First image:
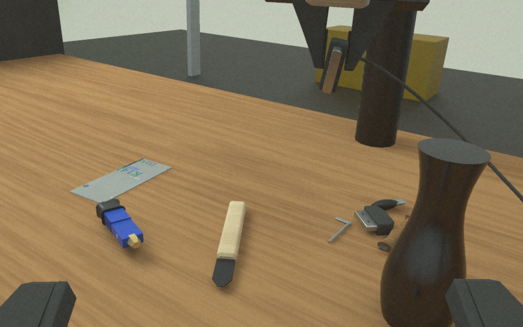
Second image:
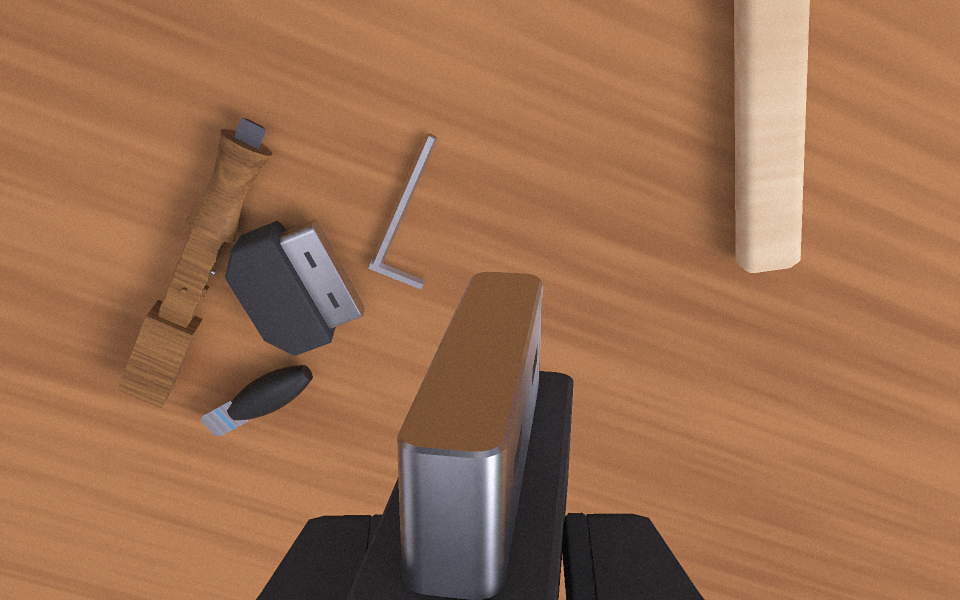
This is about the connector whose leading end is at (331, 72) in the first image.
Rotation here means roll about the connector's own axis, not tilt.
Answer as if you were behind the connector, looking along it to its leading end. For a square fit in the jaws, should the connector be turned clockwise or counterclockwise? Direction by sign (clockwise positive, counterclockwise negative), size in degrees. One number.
8.7

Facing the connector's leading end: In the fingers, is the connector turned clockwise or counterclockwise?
clockwise

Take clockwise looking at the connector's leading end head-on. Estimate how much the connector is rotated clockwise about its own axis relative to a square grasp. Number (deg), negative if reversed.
8.7
